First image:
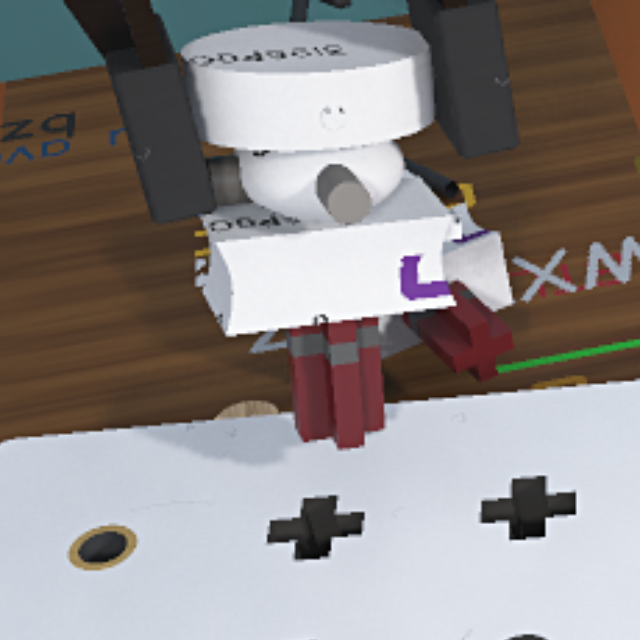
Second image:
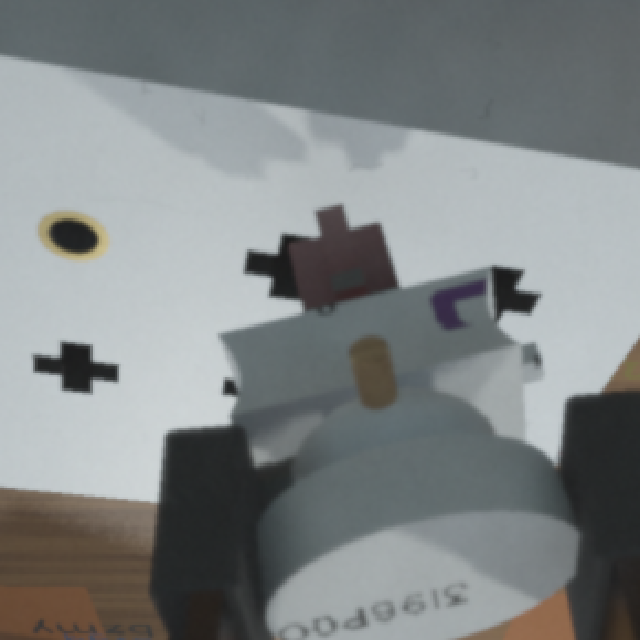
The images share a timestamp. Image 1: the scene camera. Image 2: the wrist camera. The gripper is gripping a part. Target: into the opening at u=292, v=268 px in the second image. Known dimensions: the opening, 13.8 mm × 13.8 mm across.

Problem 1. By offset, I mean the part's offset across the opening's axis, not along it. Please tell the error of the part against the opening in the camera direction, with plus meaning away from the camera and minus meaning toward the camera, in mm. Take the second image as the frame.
-12.5 mm
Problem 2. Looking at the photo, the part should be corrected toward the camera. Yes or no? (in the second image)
No
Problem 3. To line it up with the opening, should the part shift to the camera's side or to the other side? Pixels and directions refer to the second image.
the other side
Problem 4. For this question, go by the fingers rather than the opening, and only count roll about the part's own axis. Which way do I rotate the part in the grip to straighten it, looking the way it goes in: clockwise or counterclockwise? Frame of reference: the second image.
clockwise
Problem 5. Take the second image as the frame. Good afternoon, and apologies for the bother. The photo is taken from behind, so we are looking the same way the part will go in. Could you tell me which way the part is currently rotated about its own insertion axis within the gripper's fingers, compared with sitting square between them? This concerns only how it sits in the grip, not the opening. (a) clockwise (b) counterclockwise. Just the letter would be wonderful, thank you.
b
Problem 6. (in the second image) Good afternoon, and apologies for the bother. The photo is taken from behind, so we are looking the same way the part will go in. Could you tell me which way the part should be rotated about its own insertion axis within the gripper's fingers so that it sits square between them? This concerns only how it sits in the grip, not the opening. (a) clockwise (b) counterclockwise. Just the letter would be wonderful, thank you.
a
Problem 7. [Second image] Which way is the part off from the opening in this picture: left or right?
right
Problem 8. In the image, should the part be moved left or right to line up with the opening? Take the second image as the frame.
Left
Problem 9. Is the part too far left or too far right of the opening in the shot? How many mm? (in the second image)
Right, 6.1 mm
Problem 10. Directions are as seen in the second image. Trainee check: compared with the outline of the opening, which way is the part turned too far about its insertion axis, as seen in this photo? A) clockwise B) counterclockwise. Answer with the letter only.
B
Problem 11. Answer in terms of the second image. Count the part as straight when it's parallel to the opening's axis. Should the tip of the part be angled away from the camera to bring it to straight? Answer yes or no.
no
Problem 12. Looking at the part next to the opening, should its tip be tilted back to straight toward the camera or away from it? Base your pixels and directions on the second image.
Its tip should be tilted back toward the camera.
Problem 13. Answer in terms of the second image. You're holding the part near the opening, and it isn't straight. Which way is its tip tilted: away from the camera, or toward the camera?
away
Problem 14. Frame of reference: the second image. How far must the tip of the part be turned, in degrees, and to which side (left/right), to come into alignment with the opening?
9 degrees, right
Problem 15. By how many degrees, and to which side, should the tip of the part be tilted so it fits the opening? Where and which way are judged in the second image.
9° to the right
